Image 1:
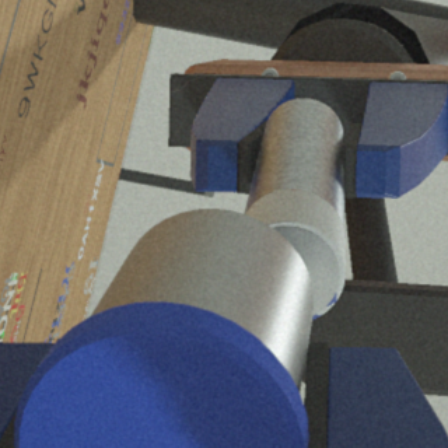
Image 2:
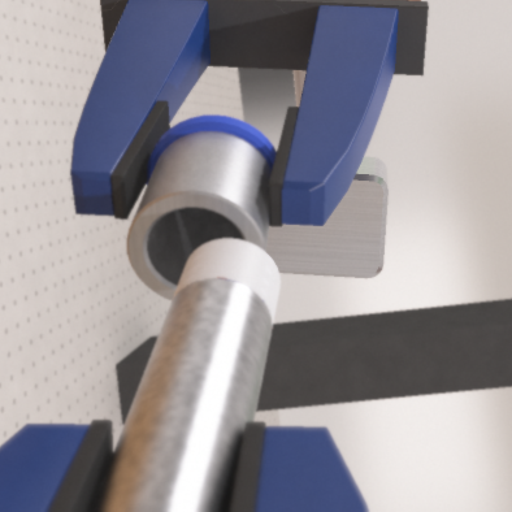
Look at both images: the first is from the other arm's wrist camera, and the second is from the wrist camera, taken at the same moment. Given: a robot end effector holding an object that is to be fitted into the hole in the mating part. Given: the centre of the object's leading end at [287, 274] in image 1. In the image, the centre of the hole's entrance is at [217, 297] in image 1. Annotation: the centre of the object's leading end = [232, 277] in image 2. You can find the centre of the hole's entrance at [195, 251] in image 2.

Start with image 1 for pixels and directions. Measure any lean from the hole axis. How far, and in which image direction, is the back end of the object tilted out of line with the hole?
3.4° to the left
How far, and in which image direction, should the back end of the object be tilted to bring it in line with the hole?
3.4° to the right
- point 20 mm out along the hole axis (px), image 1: [246, 220]
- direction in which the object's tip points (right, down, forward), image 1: [0.00, 0.22, -0.97]
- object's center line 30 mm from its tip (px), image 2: [187, 434]
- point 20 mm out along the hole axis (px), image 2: [173, 335]
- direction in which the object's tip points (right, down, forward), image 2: [0.04, -0.42, 0.90]
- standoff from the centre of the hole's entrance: 9 mm
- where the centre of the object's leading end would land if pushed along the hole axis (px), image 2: [239, 242]
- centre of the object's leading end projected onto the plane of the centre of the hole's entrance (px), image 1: [278, 316]
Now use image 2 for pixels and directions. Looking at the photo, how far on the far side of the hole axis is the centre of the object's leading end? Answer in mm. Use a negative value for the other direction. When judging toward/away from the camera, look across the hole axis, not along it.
-4
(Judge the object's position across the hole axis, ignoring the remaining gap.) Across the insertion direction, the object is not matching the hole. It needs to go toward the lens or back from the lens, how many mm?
Back from the lens, 4 mm.
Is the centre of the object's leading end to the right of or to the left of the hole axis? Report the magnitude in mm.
right, 6 mm
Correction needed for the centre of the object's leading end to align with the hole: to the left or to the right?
left
